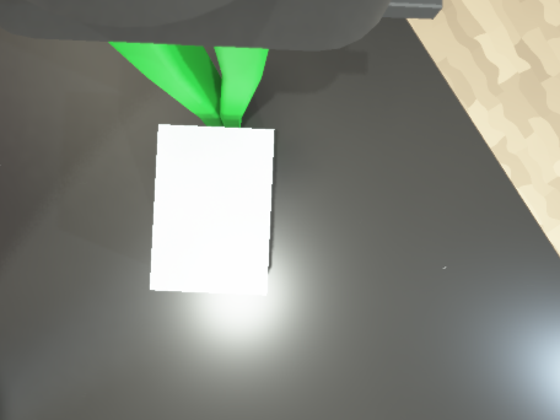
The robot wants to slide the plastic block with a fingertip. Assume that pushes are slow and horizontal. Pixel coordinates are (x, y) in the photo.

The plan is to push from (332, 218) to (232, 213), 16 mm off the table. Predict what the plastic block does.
It slides along with almost no turn.
